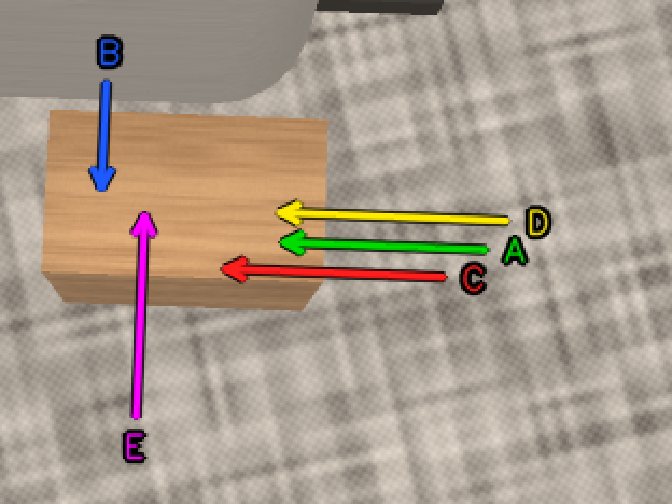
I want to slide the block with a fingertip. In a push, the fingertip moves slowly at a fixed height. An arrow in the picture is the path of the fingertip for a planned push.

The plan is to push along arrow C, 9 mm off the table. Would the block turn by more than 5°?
Yes.
